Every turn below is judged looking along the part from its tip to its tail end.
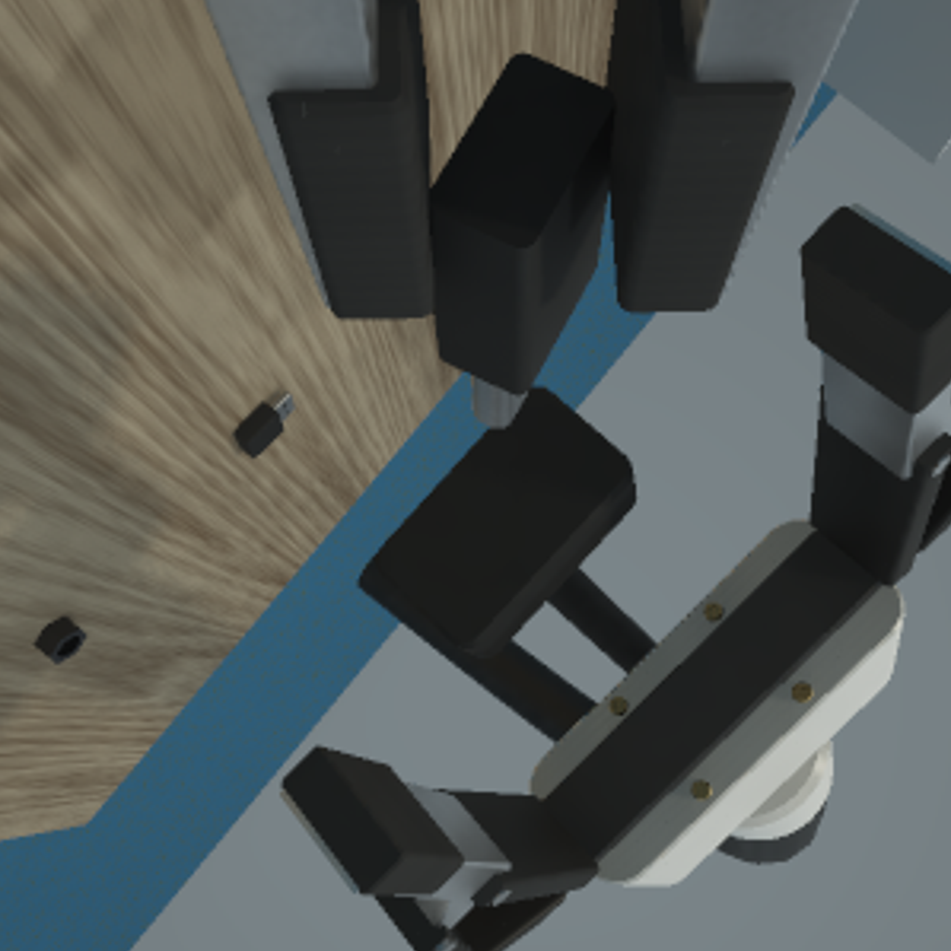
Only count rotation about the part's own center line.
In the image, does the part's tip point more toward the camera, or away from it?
Away
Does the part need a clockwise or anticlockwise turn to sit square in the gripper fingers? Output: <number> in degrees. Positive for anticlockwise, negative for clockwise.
-29
